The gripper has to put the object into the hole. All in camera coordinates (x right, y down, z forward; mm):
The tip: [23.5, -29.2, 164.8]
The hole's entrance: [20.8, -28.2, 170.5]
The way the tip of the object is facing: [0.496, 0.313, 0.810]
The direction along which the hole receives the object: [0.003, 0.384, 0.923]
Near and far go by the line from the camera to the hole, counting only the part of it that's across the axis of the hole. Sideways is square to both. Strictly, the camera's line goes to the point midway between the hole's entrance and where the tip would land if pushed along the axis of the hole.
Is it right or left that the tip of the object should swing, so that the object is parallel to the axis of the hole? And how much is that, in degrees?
28° left

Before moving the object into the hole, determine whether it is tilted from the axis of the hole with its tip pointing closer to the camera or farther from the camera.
Farther

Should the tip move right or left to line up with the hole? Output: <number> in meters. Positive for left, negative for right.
0.003

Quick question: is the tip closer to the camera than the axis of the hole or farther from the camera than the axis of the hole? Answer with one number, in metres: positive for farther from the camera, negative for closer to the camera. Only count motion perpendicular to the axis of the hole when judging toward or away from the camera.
-0.001
